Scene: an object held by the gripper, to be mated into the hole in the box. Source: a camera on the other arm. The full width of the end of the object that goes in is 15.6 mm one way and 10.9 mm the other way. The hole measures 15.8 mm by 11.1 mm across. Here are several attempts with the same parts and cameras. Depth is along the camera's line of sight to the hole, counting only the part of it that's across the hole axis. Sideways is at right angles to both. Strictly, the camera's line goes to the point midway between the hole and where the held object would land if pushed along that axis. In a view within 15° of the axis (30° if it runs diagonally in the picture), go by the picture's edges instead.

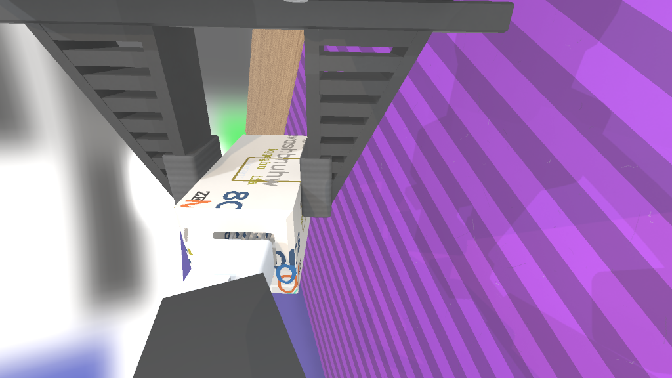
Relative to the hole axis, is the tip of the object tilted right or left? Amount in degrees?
Left, 0.1°
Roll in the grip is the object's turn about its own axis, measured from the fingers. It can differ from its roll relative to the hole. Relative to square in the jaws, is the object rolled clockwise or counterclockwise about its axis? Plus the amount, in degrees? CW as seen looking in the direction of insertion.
0.0°
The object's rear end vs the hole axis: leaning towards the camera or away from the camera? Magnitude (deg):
Away, 0.1°
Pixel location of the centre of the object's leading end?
[243, 255]
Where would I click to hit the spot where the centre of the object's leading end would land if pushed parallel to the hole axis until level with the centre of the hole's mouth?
[245, 249]

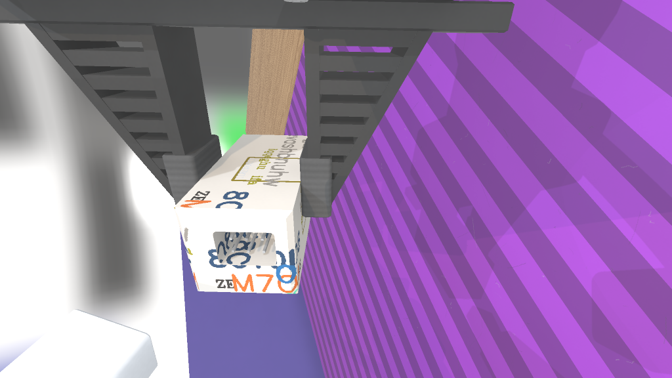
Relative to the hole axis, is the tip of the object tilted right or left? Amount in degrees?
Right, 9.2°
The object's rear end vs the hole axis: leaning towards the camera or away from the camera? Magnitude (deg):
Away, 7.4°
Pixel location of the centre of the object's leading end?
[118, 337]
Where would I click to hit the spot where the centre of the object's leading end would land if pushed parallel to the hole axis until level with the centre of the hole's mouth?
[183, 248]

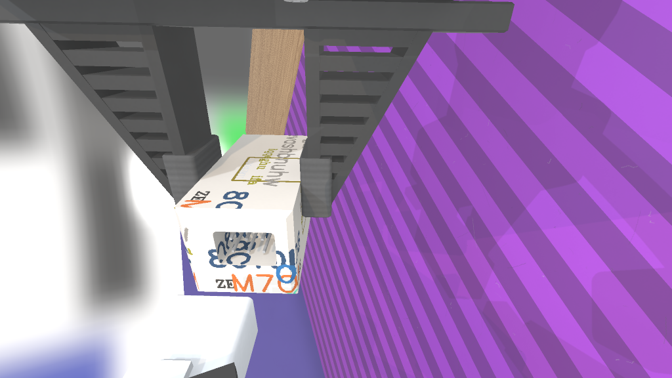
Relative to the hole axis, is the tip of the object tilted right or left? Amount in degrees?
0.0°
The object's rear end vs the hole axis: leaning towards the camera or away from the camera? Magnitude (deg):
0.0°
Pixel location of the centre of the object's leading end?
[217, 313]
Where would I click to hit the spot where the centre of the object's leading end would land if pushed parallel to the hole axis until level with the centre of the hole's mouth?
[245, 249]

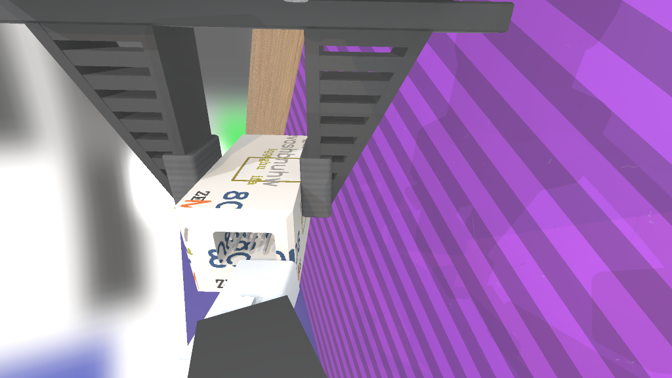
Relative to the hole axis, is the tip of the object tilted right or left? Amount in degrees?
Right, 5.6°
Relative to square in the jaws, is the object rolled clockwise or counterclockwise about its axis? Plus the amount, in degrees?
Counterclockwise, 5.4°
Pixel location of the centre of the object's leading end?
[269, 275]
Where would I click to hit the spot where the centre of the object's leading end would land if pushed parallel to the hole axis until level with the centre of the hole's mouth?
[270, 271]
